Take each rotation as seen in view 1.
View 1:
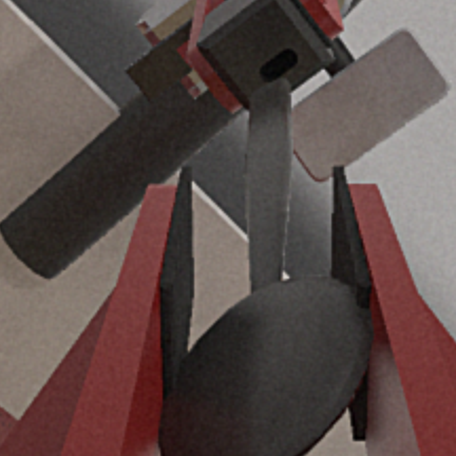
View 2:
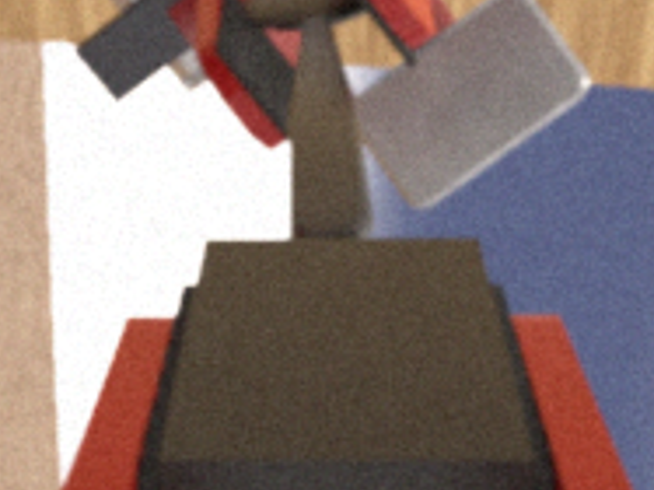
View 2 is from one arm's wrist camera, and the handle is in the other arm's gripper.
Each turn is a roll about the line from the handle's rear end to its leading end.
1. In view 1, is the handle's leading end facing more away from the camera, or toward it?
Away
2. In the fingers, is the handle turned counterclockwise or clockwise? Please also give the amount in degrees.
Counterclockwise, 27.9°
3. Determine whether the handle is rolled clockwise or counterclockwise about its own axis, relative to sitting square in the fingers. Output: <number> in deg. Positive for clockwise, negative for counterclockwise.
-27.9
